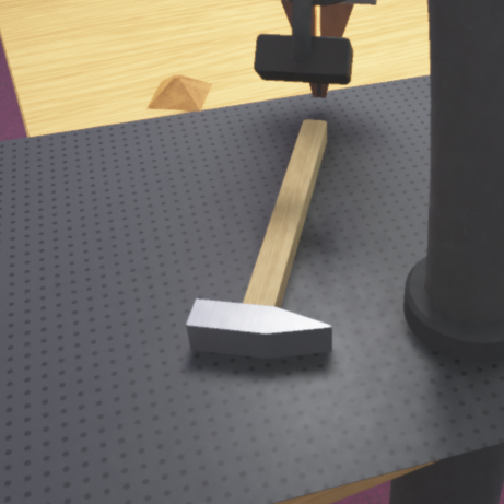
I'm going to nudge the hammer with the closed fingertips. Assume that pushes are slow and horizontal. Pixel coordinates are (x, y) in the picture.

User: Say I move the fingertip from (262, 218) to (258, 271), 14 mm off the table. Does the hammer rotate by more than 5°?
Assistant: Yes.
